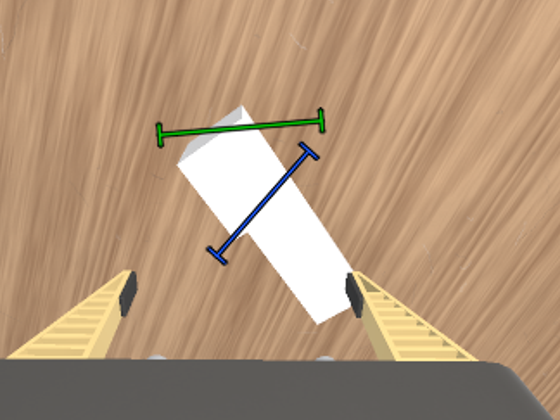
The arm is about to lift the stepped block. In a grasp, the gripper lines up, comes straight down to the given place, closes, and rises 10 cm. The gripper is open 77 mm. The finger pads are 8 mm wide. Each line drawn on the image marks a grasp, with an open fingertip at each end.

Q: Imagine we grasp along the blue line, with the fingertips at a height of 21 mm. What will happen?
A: It slips out as the fingers close.
